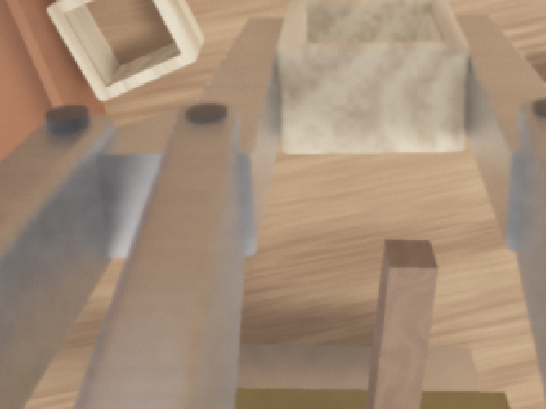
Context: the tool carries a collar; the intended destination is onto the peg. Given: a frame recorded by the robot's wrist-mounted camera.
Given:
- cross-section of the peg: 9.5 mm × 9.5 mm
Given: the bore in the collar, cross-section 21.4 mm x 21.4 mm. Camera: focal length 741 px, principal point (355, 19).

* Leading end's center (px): (370, 115)
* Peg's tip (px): (410, 253)
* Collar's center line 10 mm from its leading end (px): (370, 58)
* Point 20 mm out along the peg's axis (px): (421, 162)
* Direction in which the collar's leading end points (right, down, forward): [0.01, 0.96, 0.29]
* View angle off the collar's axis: 66 degrees
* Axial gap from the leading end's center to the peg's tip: 35.8 mm
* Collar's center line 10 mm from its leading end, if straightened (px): (376, 58)
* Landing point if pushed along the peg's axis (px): (352, 300)
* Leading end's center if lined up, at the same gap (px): (431, 86)
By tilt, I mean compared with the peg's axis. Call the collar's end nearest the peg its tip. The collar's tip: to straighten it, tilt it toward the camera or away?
Toward, by 2°.
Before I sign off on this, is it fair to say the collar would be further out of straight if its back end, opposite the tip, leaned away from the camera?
No
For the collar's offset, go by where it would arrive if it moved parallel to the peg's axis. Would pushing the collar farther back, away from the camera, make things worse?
No
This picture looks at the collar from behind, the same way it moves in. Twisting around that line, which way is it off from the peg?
Clockwise.
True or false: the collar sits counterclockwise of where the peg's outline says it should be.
False.
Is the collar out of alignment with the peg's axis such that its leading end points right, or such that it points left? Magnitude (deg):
5 degrees right
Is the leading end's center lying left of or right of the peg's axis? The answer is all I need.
Left
